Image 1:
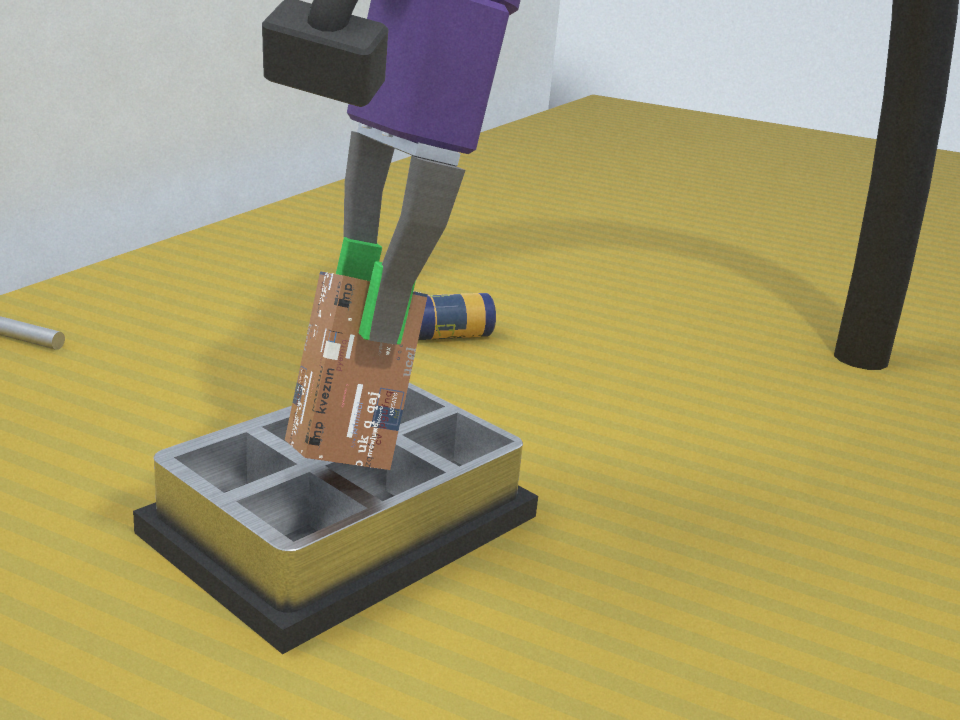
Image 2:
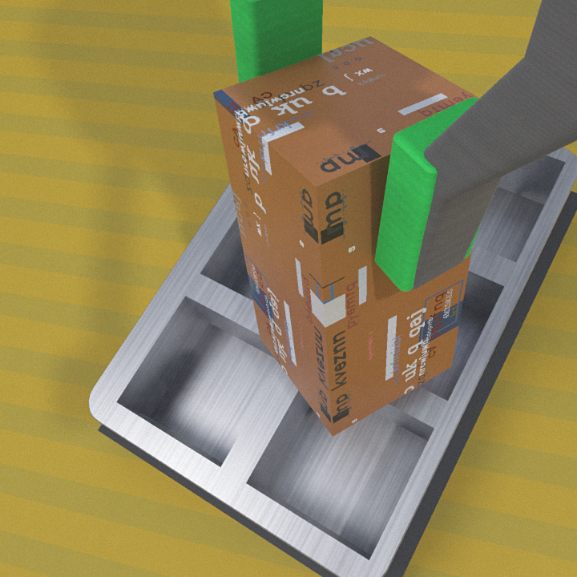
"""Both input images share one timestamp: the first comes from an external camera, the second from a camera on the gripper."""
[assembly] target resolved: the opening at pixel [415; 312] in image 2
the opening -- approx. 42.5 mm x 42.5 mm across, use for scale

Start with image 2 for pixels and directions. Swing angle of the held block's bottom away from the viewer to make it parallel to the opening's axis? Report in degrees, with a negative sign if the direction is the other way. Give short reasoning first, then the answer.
Bottom at [352, 351]
50 mm back along its center line: [349, 227]
If it were straight, that would be at [340, 294]
The difference has a component of 73.1 px away from the viewer
At about 3.87 px/mm, that's 73.1 / 3.87 = 18.9 mm
Its upper end leans asin(18.9 / 50) = 22° that way, so its bottom points toward the viewer
Answer: 22
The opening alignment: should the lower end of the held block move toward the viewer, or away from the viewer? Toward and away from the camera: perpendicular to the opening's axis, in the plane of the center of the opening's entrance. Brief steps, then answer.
Image 2: bottom at [352, 351], opening at [415, 312]
Image 1: bottom at [336, 454], opening at [385, 469]
Let g be the gap along the axis, d the offset away from image 2's camera, and s the offset to the right in image 2
s ≈ -20.0 mm
In image 2 it looks -14.2 mm out along the axis: 0.33 g + 0.93 d + 0.14 s = -14.2
In image 1 it looks 5.8 mm out along the axis: 0.86 g + 0.48 d - 0.15 s = 5.8
Solving: g = 12.6 mm, d = -16.7 mm
Answer: away
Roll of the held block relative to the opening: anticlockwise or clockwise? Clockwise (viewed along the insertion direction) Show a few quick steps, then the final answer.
Across its bottom, its midline runs from [293, 383] to [406, 322]
Matched to the opening, that would run from [316, 402] to [383, 307]
So it's rolled about 26° clockwise
Answer: clockwise
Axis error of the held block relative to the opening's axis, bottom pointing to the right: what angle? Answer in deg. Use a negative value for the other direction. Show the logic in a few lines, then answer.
Bottom at [352, 351]
50 mm back along its center line: [349, 227]
If it were straight, that would be at [340, 294]
The difference has a component of 8.6 px to the right
At about 4.23 px/mm, that's 8.6 / 4.23 = 2.0 mm
Its upper end leans asin(2.0 / 50) = 2° that way, so its bottom points to the left
Answer: -2
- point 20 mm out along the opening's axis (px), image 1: [387, 433]
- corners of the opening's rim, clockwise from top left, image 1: [324, 465], [388, 440], [446, 472], [382, 501]
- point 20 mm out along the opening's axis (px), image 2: [418, 291]
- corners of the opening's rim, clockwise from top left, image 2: [386, 234], [504, 286], [447, 401], [327, 339]
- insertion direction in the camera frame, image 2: [0.14, 0.37, 0.92]
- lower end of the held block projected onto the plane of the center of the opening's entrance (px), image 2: [354, 361]
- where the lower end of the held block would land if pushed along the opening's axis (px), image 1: [335, 476]
